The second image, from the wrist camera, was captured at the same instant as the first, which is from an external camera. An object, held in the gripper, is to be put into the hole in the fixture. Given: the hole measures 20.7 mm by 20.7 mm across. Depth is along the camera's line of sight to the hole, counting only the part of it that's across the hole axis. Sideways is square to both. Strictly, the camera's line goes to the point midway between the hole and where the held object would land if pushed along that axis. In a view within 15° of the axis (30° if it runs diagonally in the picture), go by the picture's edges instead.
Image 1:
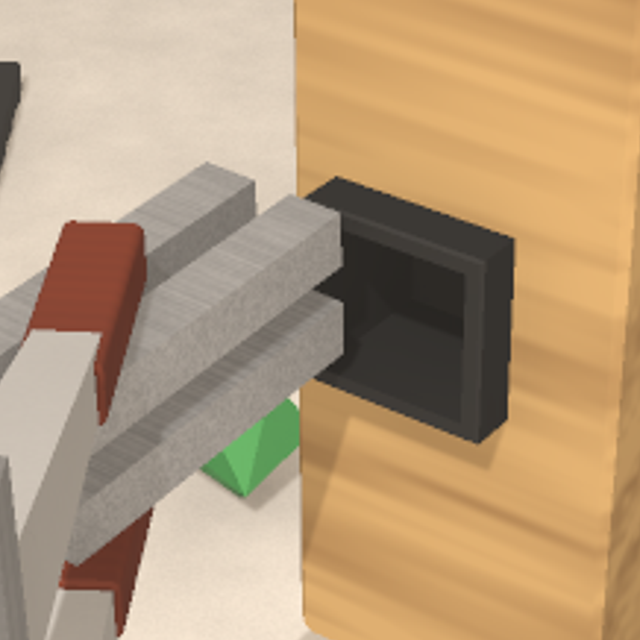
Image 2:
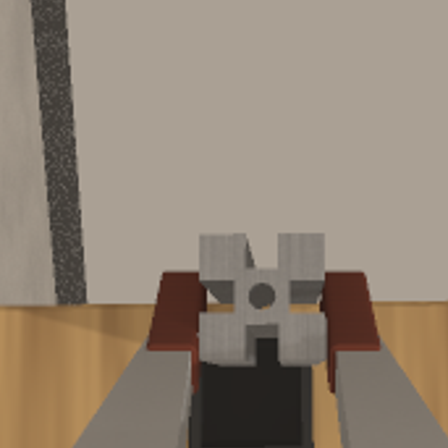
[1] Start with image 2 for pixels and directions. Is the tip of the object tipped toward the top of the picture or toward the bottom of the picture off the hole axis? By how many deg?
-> Down, 1 deg

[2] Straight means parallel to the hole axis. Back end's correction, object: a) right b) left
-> a

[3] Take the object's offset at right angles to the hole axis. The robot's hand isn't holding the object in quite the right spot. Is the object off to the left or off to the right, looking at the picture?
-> It's off to the right.

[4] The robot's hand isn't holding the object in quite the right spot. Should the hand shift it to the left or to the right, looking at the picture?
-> It should shift it to the left.

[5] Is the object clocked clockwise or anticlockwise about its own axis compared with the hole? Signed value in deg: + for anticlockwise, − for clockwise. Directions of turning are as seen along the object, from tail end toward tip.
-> -1

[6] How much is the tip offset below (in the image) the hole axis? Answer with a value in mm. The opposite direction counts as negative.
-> -16.3

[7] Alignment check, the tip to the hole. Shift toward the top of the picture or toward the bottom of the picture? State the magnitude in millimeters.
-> Down, 16.3 mm
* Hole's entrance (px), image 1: (390, 323)
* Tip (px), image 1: (275, 257)
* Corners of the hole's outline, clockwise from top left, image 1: (318, 221), (465, 274), (460, 423), (319, 368)
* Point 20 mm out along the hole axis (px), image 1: (288, 399)
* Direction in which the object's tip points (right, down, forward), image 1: [0.55, -0.48, 0.69]
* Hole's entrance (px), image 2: (250, 396)
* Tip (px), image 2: (268, 316)
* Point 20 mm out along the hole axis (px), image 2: (252, 399)
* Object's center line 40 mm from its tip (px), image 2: (263, 300)
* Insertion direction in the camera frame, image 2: [-0.03, 0.11, 0.99]
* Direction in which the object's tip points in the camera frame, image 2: [0.03, 0.13, 0.99]
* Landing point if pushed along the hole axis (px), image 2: (268, 316)
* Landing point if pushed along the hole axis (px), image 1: (279, 254)
